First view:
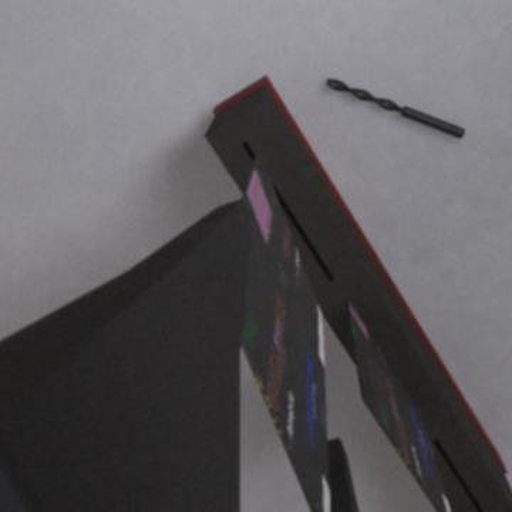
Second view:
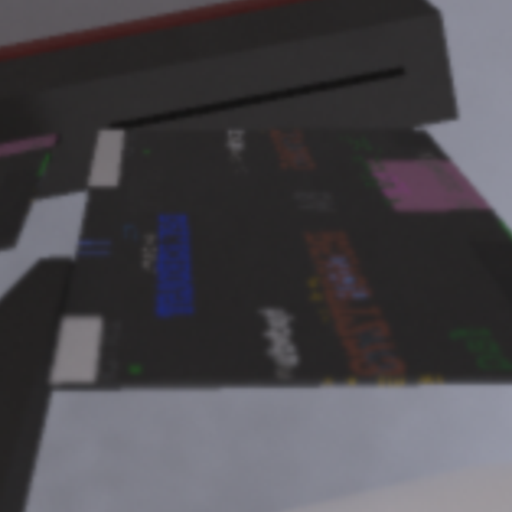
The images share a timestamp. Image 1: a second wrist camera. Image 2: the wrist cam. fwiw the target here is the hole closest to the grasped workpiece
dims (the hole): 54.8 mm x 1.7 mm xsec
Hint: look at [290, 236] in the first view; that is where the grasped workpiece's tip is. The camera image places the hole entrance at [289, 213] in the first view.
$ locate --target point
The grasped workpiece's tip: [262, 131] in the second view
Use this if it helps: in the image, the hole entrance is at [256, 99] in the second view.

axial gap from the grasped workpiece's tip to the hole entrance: 19.3 mm
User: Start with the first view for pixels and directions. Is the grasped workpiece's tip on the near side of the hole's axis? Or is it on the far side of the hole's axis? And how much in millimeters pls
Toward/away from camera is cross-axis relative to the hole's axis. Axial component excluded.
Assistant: near side, 0.2 mm
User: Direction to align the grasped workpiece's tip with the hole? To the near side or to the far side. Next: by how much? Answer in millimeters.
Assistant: far side, 0.2 mm
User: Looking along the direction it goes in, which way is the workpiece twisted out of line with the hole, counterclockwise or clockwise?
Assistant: It's twisted 11° clockwise out of line.
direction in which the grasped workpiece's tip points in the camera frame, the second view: [-0.03, -0.17, 0.99]
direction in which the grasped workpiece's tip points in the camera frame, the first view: [0.03, -0.27, 0.96]
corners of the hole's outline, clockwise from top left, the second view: [111, 123], [401, 66], [402, 75], [113, 132]
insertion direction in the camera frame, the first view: [0.00, -0.29, 0.96]
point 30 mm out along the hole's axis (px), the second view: [266, 149]
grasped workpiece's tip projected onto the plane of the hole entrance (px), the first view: [290, 213]
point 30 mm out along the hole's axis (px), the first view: [289, 251]
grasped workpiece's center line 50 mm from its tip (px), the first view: [284, 318]
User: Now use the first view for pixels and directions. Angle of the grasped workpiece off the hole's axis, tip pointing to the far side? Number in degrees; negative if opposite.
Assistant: 1
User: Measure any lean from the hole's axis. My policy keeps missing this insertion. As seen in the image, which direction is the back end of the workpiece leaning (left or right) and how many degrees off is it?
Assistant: Left, 2 degrees
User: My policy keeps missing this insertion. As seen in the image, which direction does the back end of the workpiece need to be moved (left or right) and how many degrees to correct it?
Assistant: Right, 2 degrees
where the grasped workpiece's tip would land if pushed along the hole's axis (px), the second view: [256, 101]
